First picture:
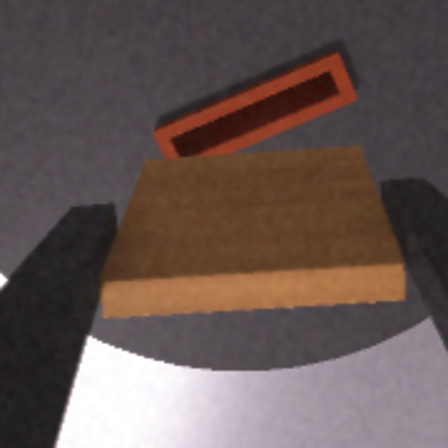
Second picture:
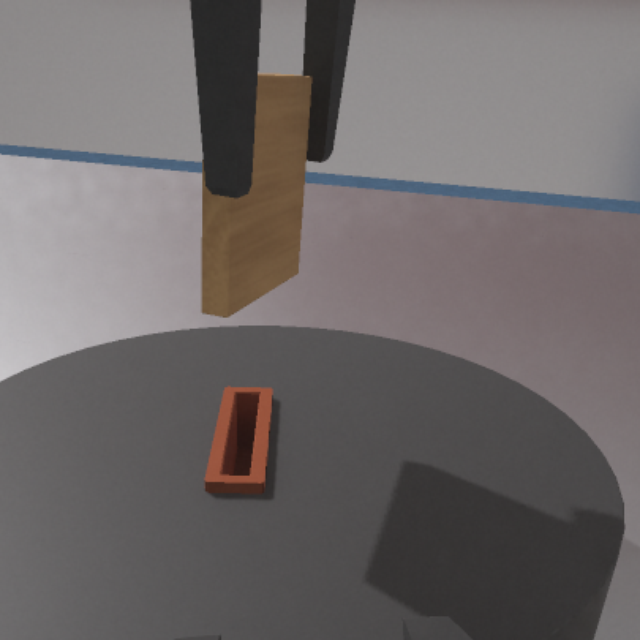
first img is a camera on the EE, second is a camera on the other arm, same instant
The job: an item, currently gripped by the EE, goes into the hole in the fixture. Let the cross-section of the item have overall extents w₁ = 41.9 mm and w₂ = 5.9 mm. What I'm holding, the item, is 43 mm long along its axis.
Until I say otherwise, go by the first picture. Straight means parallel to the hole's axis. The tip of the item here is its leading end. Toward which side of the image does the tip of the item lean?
Right
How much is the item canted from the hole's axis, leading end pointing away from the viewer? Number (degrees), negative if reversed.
2
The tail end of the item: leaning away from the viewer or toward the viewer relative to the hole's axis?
Toward
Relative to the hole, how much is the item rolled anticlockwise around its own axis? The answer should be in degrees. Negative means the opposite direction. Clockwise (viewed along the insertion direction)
-19
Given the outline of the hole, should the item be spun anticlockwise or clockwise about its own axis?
Anticlockwise
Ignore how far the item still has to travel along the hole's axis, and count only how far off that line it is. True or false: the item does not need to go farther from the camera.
False
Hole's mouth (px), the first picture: (255, 116)
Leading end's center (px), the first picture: (253, 166)
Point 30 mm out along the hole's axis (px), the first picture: (264, 168)
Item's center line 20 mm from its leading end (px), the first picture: (252, 213)
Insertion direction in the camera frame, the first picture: [-0.05, -0.26, 0.96]
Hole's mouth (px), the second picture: (242, 429)
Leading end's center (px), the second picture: (254, 291)
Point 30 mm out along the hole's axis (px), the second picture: (240, 311)
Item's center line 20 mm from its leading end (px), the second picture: (258, 198)
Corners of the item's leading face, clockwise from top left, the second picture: (201, 313), (276, 270), (298, 274), (227, 318)
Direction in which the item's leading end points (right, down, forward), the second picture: [-0.08, 0.87, 0.48]
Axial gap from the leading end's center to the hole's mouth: 34.1 mm
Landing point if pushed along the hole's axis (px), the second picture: (255, 427)
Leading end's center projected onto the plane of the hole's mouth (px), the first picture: (244, 107)
